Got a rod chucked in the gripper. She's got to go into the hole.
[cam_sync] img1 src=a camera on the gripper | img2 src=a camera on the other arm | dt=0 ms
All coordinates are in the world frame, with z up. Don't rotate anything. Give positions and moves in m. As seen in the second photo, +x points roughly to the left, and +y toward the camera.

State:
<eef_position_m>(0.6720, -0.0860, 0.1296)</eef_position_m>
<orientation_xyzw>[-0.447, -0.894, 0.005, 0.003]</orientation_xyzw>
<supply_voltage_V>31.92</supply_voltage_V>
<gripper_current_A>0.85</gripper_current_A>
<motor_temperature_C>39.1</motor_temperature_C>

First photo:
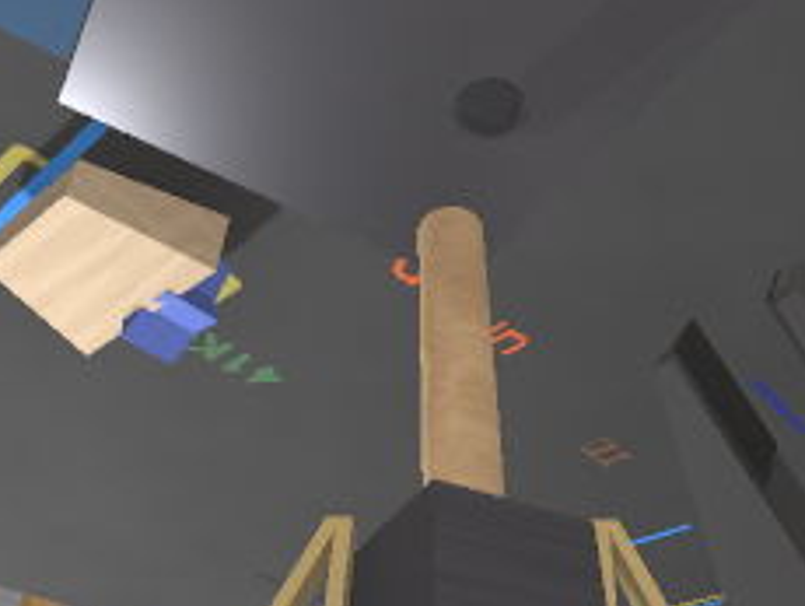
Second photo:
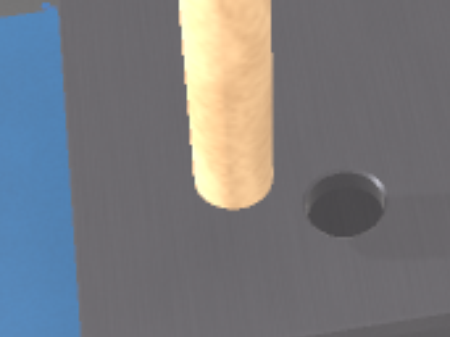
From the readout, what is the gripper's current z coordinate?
0.1296
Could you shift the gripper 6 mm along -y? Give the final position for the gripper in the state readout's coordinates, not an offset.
(0.6720, -0.0920, 0.1296)
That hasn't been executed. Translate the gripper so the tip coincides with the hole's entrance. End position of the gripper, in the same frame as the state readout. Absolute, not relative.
(0.6593, -0.0888, 0.1188)
